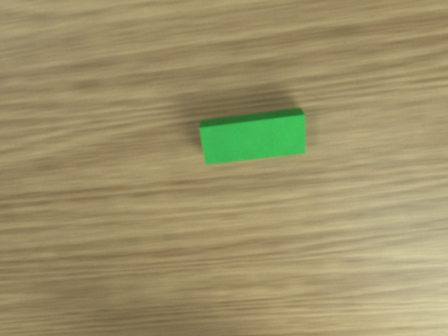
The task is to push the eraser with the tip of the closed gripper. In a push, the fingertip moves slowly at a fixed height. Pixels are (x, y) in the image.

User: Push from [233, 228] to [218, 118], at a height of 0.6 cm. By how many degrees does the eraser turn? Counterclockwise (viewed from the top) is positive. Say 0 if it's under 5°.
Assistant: -45

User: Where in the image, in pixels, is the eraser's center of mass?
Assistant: [252, 136]

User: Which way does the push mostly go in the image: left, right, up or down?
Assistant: up
